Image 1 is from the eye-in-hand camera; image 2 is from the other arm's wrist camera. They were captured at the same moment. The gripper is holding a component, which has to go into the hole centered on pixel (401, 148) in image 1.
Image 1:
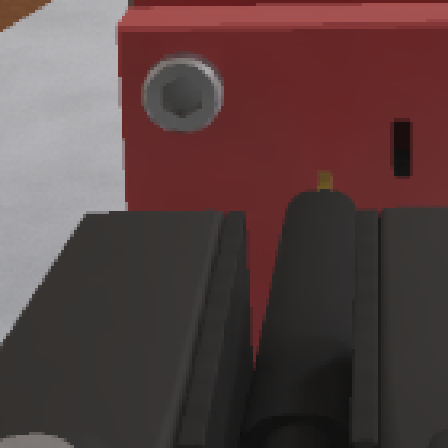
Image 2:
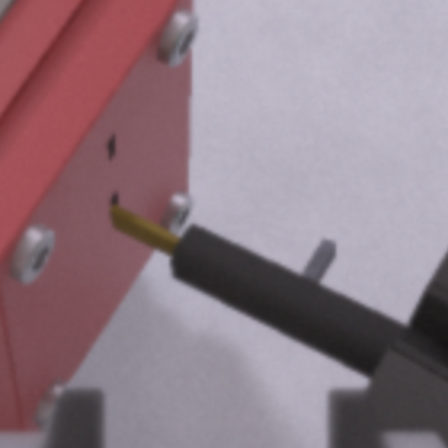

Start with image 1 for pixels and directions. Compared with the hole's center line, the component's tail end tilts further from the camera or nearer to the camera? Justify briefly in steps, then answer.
If it were straight, the component would be seen about 23° from end-on
It's seen about 19° from end-on
Its tail end leans 23 - 19 = 4° nearer to the camera, so its tip points further from the camera
So: Nearer
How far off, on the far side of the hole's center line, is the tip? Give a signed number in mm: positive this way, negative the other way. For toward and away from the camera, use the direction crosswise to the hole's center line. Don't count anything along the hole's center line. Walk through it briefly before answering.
Image 1: tip at [325, 196], hole at [401, 148]
Image 2: tip at [112, 215], hole at [111, 147]
Let g be the gap along the axis, d the offset away from image 1's camera, and s the offset to the right in image 1
s ≈ -6.3 mm
In image 1 it looks 3.6 mm out along the axis: 0.36 g + 0.93 d + 0.06 s = 3.6
In image 2 it looks 3.8 mm out along the axis: 0.97 g + 0.23 d + 0.11 s = 3.8
Solving: g = 4.0 mm, d = 2.7 mm
So: +2.7
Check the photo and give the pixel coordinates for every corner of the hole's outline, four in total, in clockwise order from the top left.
[392, 120], [411, 119], [411, 177], [392, 177]
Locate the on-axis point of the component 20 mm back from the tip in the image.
[316, 289]
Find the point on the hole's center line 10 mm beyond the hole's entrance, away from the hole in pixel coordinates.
[404, 194]
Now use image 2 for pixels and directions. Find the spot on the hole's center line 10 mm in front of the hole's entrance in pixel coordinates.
[186, 187]
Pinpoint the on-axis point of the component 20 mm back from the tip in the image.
[264, 290]
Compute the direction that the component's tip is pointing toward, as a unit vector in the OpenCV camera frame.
[-0.87, -0.44, 0.24]
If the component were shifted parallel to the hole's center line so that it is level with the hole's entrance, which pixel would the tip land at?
[83, 200]
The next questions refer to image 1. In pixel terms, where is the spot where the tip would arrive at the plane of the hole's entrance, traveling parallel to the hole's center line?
[327, 178]
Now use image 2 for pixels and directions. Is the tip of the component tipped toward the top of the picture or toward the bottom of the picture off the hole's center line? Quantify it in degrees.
2° down
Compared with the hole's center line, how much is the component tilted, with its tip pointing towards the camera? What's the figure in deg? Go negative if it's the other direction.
-4
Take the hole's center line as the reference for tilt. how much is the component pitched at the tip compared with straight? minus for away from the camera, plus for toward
-4°
